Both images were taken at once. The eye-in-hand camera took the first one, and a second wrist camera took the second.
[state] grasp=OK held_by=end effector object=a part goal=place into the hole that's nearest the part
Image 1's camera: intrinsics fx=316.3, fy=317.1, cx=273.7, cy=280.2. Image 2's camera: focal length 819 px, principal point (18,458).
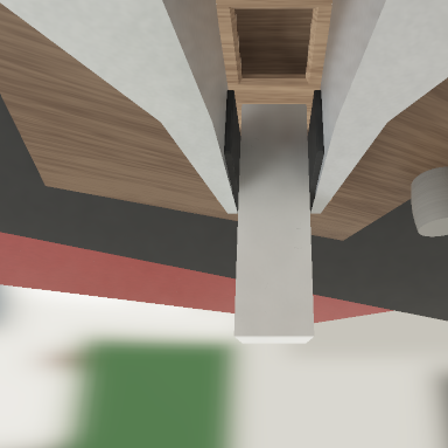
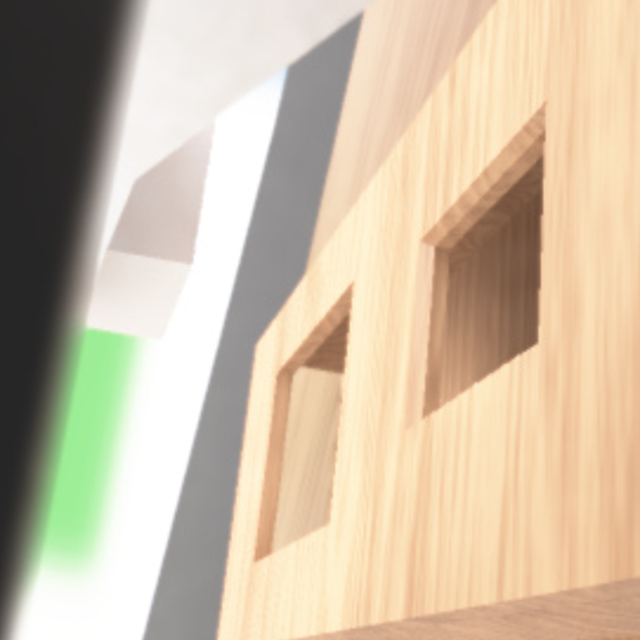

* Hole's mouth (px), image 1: (274,50)
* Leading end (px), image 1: (274,127)
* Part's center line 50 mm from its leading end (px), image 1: (274,277)
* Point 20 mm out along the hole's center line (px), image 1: (273,96)
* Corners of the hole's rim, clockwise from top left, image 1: (234,11), (313,11), (305,81), (242,81)
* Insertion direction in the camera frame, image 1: [0.00, -0.96, 0.27]
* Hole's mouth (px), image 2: (468,283)
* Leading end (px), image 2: (188,233)
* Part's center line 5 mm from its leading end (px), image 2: (145,226)
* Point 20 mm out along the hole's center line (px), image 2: (293,252)
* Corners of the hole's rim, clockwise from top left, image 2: (537,121), (529,336), (410,417), (424,244)
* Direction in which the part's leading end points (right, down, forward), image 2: [0.98, 0.19, -0.05]
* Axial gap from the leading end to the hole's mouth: 32.2 mm
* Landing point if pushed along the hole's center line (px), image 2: (468,283)
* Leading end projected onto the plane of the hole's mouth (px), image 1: (274,50)
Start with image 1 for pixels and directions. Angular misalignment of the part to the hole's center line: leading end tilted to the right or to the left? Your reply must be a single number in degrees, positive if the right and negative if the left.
0
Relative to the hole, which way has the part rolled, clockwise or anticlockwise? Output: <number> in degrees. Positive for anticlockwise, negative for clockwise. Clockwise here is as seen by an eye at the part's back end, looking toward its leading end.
0
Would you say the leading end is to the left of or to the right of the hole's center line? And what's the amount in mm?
Right, 0.1 mm
